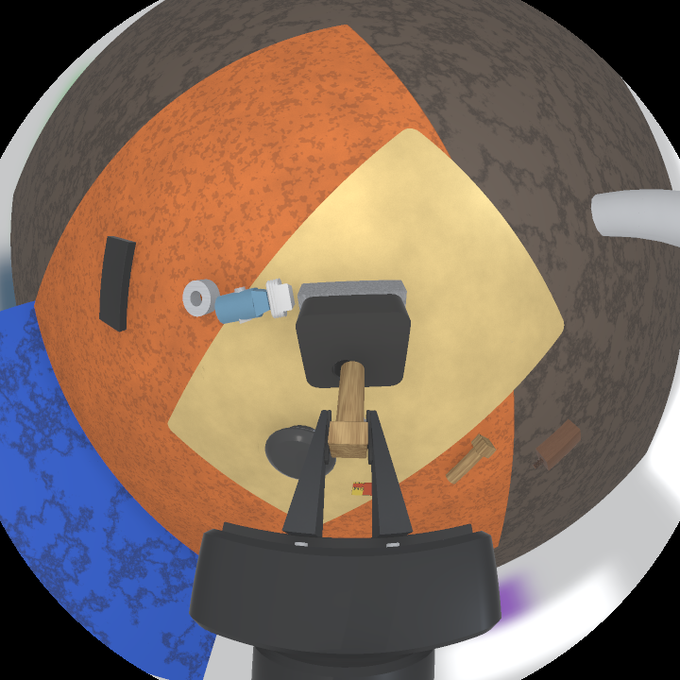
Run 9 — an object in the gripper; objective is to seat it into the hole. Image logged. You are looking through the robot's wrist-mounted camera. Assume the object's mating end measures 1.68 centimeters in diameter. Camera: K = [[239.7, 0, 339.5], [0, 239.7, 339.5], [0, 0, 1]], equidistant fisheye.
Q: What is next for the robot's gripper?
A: Tilt the object's tail end 3 degrees to the right and 3 degrees toward the viewer, pivoting on its leading end. Shift the object 0.5 cm to the left and 0.1 cm away from the viewer. Then push it straight in.
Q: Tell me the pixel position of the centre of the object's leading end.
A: [352, 369]
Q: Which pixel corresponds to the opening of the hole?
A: [345, 370]
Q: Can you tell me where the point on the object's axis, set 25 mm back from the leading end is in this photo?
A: [351, 397]
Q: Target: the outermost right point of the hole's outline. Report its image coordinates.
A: [358, 370]
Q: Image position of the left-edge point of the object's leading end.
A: [340, 369]
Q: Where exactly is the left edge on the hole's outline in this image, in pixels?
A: [333, 370]
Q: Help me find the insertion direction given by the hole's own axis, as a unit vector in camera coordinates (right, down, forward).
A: [0.03, -0.60, 0.80]
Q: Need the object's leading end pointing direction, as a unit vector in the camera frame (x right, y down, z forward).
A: [0.07, -0.64, 0.77]
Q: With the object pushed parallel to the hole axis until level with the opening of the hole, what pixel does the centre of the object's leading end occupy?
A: [352, 368]
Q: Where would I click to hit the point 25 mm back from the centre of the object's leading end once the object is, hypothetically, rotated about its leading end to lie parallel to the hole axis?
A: [352, 396]
